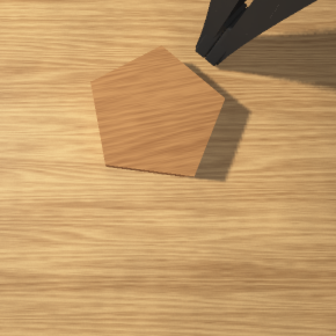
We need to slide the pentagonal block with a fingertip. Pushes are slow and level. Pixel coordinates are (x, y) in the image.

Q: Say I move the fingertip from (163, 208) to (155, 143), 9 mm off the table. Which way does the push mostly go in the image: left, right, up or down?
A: up

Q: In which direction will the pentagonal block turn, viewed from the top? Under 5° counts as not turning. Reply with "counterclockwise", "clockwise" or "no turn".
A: no turn
